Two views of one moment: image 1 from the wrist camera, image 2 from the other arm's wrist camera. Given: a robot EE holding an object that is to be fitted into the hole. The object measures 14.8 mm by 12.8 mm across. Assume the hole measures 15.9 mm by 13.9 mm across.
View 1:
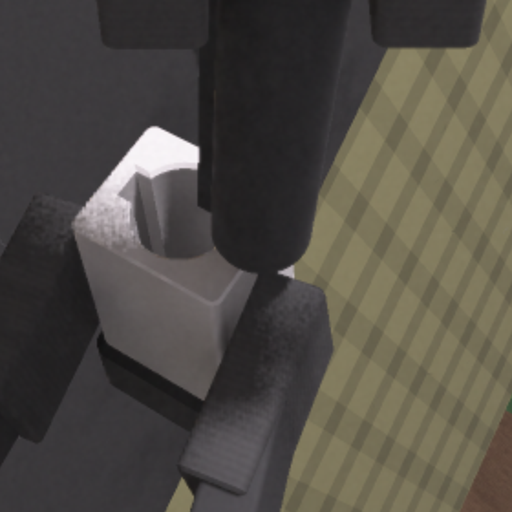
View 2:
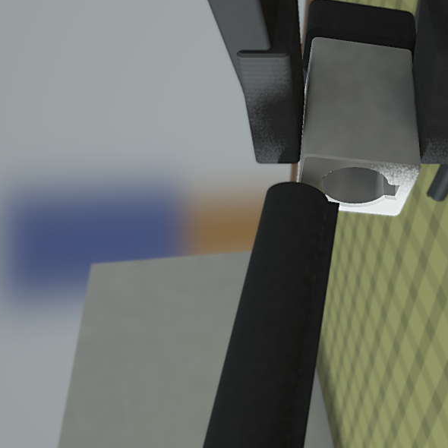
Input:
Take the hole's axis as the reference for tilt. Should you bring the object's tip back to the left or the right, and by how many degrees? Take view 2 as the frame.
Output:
The left, 6°
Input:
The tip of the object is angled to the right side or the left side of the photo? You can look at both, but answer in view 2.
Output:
It is angled to the right side.
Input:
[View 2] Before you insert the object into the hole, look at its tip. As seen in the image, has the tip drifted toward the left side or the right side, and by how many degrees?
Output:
The right side, 6 degrees
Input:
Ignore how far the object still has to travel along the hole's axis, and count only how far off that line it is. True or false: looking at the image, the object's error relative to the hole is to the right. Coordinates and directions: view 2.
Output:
False
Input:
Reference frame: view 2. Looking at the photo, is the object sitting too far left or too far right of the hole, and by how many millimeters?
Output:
Too far left, 11.6 mm
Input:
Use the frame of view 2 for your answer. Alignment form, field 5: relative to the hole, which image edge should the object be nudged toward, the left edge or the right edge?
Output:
Right edge
